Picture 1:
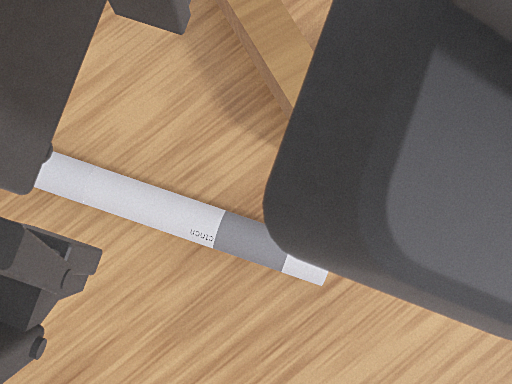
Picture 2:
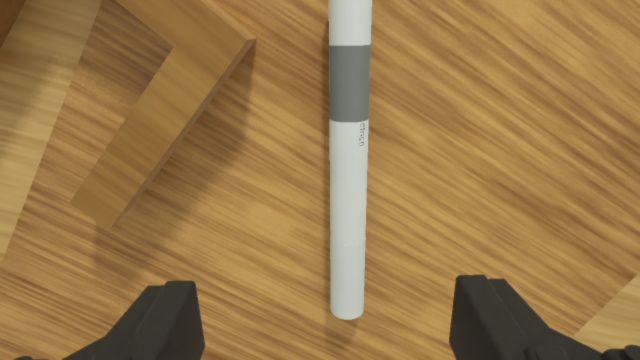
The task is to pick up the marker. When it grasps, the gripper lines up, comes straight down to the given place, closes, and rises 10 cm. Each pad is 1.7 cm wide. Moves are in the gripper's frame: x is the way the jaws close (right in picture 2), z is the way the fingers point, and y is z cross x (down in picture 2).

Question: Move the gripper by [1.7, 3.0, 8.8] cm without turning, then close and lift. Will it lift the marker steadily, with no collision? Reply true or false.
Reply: true

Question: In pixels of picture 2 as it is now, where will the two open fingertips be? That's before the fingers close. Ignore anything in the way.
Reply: [296, 241] and [426, 239]

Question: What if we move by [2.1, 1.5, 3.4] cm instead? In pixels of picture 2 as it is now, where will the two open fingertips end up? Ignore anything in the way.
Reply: [296, 281] and [479, 277]
